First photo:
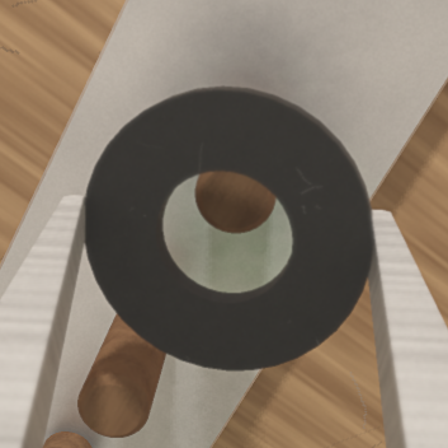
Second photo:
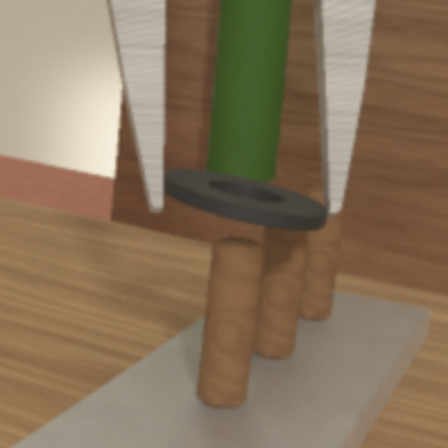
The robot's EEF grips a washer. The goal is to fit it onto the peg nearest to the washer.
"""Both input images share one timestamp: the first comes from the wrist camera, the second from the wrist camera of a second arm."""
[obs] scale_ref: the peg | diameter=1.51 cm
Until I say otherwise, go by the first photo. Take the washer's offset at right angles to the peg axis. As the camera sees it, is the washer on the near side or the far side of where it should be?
the far side
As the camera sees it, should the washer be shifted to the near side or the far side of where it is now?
the near side
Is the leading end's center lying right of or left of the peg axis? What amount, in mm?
left, 0.2 mm
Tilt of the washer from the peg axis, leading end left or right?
right
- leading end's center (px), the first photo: (227, 230)
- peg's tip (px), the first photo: (235, 197)
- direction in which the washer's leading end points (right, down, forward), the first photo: [0.18, -0.31, 0.93]
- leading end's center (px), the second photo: (243, 206)
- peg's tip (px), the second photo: (239, 242)
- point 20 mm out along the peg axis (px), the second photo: (246, 173)
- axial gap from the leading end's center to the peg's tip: 10.0 mm
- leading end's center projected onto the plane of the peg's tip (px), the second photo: (239, 239)
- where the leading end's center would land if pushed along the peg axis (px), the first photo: (231, 212)
